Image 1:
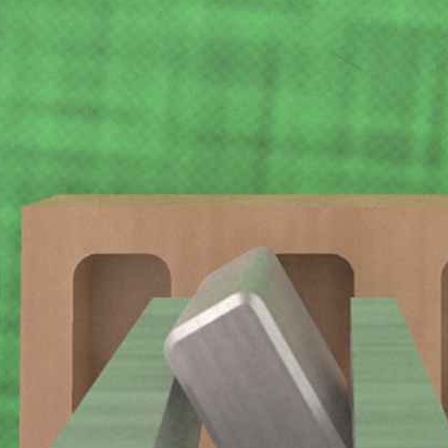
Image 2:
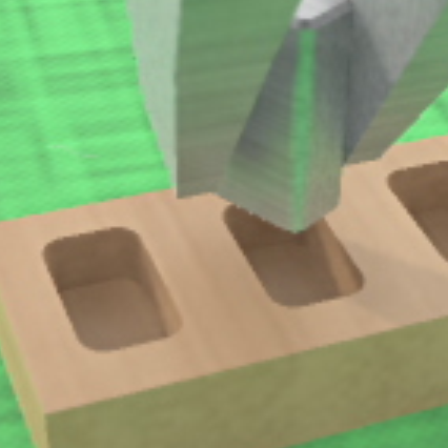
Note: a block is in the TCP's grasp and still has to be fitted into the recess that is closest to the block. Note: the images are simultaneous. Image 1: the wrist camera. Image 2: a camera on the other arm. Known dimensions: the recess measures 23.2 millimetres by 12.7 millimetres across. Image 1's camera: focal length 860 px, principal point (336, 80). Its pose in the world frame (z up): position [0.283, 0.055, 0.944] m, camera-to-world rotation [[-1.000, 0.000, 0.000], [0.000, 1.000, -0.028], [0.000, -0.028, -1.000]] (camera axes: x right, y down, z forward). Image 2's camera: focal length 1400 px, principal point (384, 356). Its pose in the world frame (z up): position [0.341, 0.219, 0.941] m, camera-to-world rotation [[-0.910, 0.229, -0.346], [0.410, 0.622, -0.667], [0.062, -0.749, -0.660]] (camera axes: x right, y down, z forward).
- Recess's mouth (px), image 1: (305, 344)
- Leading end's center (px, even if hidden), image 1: (274, 333)
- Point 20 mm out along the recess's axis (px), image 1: (299, 397)
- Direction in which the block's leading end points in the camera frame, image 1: [-0.03, 0.04, 1.00]
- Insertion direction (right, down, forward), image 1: [0.00, 0.03, 1.00]
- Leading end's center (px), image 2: (256, 191)
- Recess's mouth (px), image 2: (291, 247)
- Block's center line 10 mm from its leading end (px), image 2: (259, 122)
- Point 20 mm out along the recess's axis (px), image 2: (294, 112)
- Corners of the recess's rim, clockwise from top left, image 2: (214, 206), (303, 188), (373, 290), (278, 312)
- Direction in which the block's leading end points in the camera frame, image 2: [-0.09, 0.76, 0.64]
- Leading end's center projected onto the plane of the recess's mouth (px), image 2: (256, 238)
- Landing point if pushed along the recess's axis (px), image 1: (278, 318)
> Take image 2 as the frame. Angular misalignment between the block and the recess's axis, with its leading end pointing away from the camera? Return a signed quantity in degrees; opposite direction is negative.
-1
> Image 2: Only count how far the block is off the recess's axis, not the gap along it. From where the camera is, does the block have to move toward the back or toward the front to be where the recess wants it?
front
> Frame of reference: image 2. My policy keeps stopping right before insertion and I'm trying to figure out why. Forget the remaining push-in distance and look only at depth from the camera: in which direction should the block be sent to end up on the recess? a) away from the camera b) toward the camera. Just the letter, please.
b
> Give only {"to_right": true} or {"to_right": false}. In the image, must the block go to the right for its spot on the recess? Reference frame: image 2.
{"to_right": true}
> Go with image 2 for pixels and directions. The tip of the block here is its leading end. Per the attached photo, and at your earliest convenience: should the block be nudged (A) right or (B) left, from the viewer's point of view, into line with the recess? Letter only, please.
A
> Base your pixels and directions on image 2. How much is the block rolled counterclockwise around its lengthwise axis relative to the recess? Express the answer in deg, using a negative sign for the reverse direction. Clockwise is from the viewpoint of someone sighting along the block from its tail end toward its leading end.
30
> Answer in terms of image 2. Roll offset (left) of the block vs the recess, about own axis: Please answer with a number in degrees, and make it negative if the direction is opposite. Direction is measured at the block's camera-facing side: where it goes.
-30
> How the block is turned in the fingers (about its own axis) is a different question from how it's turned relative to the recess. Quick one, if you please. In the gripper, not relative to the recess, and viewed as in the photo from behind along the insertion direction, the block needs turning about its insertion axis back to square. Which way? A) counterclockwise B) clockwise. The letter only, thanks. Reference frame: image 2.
B
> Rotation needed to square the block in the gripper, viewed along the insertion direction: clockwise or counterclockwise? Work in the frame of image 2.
Clockwise
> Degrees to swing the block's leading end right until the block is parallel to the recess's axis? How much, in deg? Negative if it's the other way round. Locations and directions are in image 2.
1
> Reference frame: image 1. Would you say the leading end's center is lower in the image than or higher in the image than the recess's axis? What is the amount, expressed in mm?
3.2 mm higher
